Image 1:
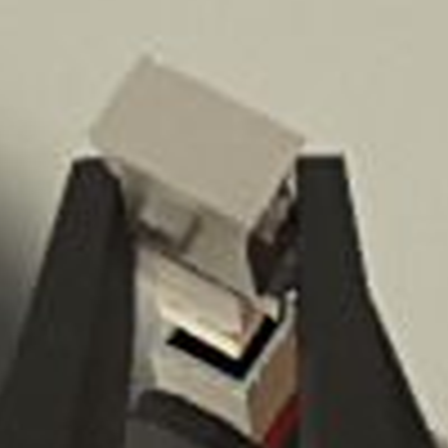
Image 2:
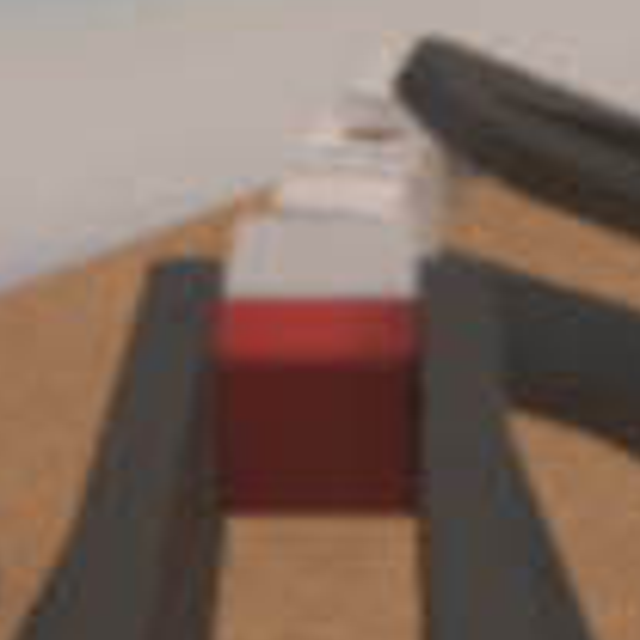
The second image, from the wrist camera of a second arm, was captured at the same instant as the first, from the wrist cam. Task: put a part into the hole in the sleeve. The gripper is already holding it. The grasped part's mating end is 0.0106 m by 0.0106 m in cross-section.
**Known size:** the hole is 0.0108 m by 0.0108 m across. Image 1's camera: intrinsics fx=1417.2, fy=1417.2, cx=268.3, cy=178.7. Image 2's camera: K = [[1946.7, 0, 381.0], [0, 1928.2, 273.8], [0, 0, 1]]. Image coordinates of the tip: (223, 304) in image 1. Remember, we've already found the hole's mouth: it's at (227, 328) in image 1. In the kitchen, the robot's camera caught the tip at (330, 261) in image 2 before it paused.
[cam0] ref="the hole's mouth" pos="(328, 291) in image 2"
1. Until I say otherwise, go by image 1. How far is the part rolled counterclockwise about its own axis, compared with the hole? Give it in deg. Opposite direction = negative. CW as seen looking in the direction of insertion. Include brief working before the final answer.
Across its tip, its midline runs from (191, 286) to (255, 322)
Matched to the hole, that would run from (191, 286) to (255, 322)
So it's rolled about 0°
=> 0

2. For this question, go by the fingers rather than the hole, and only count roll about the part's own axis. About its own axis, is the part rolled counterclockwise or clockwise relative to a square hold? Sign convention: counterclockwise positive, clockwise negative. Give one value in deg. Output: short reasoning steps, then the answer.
Across its tip, its midline runs from (191, 286) to (255, 322)
Square in the fingers, that would run from (185, 305) to (261, 303)
So it's rolled about 31° clockwise
=> -31

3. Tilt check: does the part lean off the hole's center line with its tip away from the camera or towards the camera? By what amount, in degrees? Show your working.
Tip at (223, 304)
30 mm back along its center line: (208, 212)
If it were straight, that would be at (199, 156)
The difference has a component of 52.1 px towards the camera
At about 7.83 px/mm, that's 52.1 / 7.83 = 6.7 mm
Its tail end leans asin(6.7 / 30) = 13° that way, so its tip points away from the camera
=> away, 13°

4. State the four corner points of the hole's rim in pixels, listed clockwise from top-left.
(213, 277), (286, 313), (241, 380), (167, 343)

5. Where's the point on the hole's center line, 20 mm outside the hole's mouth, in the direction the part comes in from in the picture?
(212, 239)

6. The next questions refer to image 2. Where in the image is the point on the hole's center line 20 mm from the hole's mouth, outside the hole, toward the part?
(335, 194)

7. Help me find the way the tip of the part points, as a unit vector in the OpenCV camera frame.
[-0.18, 0.30, -0.94]

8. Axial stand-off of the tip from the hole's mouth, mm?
5.7 mm

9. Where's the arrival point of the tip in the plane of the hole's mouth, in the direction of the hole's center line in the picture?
(327, 291)

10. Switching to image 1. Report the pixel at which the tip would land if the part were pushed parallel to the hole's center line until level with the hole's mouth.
(227, 328)
